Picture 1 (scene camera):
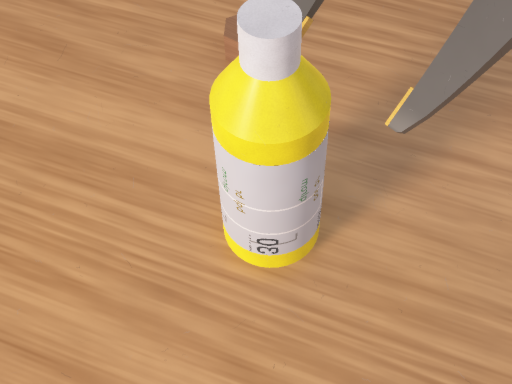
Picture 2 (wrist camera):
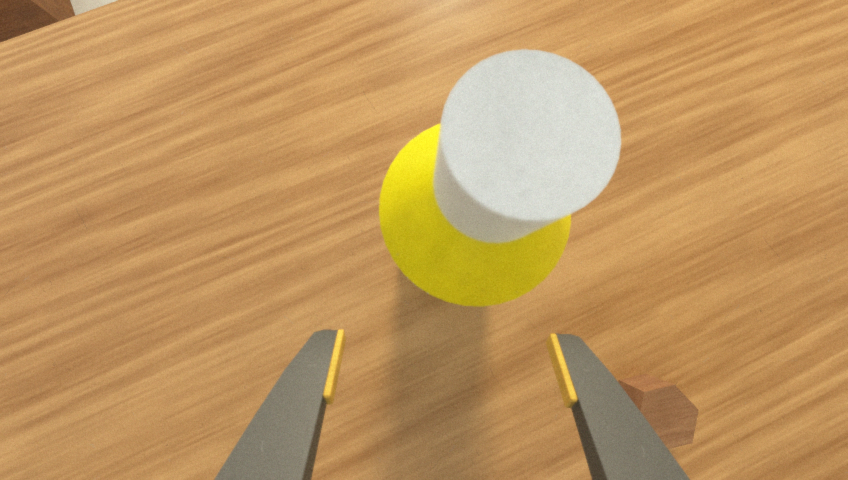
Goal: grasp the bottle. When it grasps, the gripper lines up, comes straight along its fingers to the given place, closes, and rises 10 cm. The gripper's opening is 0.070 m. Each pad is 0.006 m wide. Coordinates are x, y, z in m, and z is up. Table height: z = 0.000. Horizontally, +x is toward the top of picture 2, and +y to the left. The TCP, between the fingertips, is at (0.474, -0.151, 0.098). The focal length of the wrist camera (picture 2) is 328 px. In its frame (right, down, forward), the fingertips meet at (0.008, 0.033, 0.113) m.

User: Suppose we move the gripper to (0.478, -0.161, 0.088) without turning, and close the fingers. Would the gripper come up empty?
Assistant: Yes.

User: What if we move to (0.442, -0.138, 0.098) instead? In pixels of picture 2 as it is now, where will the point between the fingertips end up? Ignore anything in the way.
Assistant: (407, 435)

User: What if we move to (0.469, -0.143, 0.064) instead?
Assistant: (422, 335)

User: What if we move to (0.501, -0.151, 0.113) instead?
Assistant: (449, 253)

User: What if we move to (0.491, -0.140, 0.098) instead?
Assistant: (415, 287)
